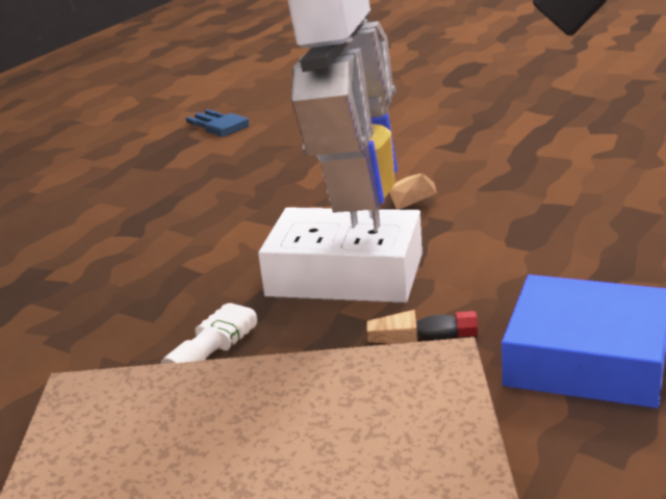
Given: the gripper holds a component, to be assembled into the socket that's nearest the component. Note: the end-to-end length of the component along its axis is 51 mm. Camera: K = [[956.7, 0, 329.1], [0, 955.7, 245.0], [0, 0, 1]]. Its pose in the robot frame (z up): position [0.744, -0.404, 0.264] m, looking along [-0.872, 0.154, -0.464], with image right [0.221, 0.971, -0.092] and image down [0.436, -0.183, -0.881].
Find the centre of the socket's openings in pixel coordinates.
[370, 236]
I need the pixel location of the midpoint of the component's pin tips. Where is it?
[369, 223]
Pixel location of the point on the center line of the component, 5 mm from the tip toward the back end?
[368, 214]
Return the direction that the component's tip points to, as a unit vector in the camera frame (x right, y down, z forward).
[0.10, 0.86, 0.51]
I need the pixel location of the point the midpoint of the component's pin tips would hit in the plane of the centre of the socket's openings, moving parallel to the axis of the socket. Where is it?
[370, 236]
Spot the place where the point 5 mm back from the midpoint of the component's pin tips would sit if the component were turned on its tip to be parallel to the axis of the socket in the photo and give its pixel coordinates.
[368, 214]
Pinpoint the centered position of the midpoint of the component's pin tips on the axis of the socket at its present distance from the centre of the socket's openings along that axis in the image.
[369, 223]
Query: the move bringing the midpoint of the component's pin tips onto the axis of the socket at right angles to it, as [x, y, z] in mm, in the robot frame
[0.0, 0.0, 0.0]
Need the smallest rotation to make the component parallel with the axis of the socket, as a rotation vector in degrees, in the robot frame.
[-1, -3, 0]
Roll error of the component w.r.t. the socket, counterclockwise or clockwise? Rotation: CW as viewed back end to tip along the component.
clockwise
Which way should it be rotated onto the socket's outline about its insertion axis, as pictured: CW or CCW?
CCW
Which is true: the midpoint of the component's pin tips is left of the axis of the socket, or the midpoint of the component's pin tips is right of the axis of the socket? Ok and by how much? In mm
0.0 mm
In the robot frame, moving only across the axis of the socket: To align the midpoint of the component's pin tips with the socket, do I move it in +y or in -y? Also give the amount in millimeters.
0.0 mm
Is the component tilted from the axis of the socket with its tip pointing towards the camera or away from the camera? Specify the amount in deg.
away, 2.9 deg
